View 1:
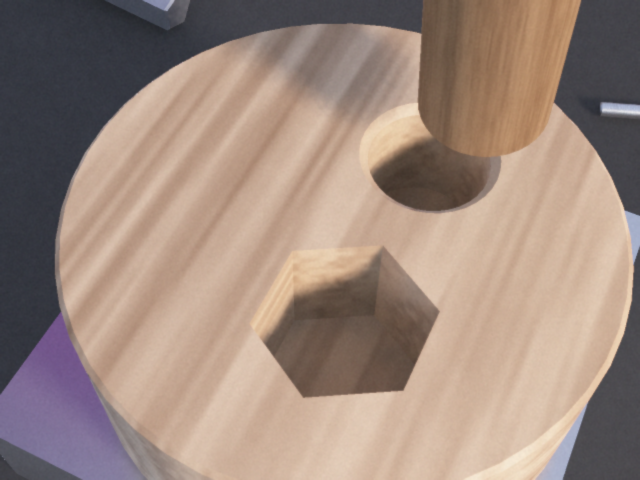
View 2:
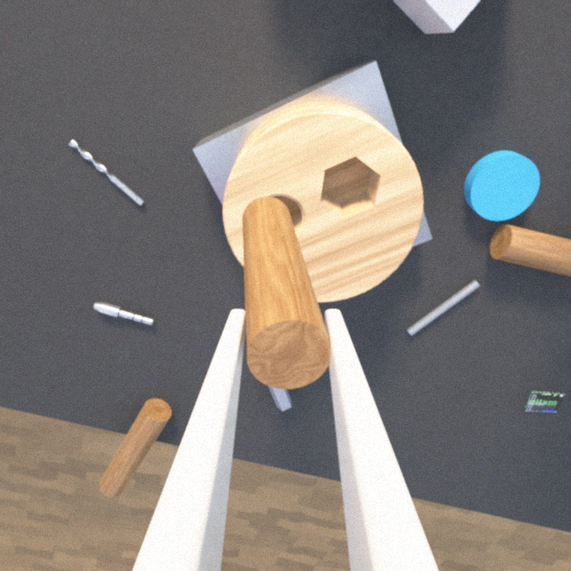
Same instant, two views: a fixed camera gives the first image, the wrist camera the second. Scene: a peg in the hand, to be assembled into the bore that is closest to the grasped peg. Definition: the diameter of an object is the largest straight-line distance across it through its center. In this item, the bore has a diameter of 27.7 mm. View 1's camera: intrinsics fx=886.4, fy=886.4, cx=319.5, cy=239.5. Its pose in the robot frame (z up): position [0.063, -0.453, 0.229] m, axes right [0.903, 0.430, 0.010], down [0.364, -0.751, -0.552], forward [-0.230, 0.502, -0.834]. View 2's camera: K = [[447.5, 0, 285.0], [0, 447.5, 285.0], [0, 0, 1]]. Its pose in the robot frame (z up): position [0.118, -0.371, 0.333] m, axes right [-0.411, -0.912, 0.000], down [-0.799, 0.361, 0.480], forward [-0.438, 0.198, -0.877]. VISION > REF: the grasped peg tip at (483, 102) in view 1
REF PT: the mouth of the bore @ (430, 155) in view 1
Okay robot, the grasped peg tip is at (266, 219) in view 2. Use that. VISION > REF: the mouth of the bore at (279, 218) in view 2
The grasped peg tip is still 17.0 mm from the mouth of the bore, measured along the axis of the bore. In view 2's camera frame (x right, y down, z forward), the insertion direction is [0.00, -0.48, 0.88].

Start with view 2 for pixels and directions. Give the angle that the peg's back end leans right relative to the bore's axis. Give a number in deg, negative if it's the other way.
5
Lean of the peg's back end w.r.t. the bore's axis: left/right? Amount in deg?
Right, 5°
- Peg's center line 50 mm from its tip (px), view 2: (272, 256)
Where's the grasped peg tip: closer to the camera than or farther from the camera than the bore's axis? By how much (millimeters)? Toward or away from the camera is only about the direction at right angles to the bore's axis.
Closer, 5 mm
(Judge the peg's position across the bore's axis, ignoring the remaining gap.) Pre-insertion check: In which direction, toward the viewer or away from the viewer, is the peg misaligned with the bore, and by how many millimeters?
Toward the viewer, 5 mm
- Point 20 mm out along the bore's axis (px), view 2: (279, 231)
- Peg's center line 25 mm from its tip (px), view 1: (497, 16)
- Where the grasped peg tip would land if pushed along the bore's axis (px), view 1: (471, 154)
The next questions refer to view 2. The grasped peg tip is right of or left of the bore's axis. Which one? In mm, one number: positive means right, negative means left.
-8
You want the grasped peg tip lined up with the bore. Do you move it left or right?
Right
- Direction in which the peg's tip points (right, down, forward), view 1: [0.06, 0.49, 0.87]
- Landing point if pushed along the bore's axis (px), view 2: (267, 209)
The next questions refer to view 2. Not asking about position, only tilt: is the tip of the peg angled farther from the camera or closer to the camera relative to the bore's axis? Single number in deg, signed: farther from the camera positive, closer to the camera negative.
1
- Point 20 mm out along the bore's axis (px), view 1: (441, 93)
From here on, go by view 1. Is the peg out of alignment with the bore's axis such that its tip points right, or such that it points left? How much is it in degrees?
Right, 3°
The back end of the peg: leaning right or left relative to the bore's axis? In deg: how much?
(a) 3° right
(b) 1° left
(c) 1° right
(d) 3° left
d
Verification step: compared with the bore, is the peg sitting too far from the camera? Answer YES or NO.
YES
